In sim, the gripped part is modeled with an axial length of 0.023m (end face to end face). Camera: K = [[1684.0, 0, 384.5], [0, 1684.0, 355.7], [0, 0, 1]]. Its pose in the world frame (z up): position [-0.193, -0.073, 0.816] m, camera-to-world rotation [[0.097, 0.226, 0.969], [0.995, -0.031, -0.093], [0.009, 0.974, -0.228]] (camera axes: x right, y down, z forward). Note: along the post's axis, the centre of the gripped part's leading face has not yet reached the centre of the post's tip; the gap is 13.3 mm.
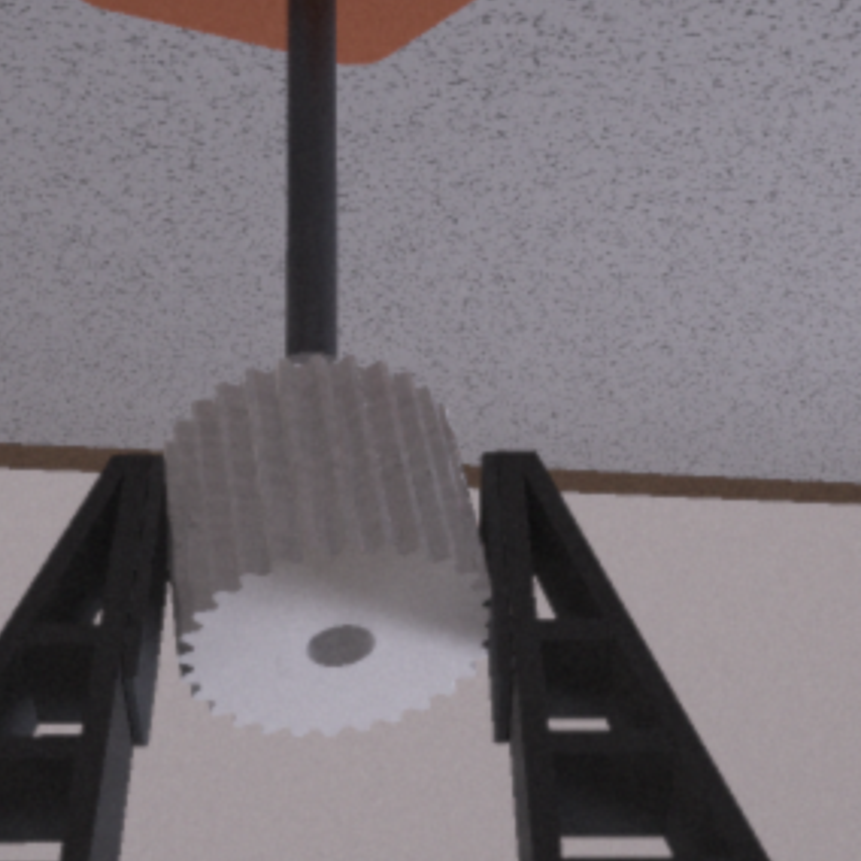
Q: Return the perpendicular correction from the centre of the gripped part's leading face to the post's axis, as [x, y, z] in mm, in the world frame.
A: [12.8, -1.5, 0.0]
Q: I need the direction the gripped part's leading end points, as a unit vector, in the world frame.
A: [0.50, -0.20, -0.84]
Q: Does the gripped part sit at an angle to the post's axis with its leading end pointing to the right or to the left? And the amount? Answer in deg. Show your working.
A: Leading end at (308, 459)
20 mm back along its center line: (336, 620)
If it were straight, that would be at (308, 660)
The difference has a component of 27.4 px to the right
At about 10.53 px/mm, that's 27.4 / 10.53 = 2.6 mm
Its rear end leans asin(2.6 / 20) = 7° that way, so its leading end points to the left
=> Left, 7°
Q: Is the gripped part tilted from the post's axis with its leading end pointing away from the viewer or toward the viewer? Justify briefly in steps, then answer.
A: If it were straight, the gripped part would be seen about 80° from end-on
It's seen about 49° from end-on
Its rear end leans 80 - 49 = 31° toward the viewer, so its leading end points away from the viewer
=> Away
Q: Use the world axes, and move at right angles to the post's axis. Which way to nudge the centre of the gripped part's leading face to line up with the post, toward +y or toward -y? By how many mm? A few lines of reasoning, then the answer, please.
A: Move to the right ≈ 0.3 mm, along [0.14, 0.99, 0.00]
Move away from the viewer ≈ 12.9 mm, along [0.99, -0.14, 0.00]
y: 0.3 × 0.99 + 12.9 × -0.14 = -1.5 mm
=> -y, 1.5 mm
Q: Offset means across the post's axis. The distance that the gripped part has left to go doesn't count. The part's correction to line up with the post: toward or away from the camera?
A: Away
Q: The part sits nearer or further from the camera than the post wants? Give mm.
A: Nearer, 12.9 mm.
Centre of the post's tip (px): (311, 359)
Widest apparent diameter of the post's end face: 52 px
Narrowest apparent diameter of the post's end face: 12 px
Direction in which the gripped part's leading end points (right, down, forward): [-0.16, -0.70, 0.69]
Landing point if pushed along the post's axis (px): (308, 330)
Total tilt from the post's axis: 33°
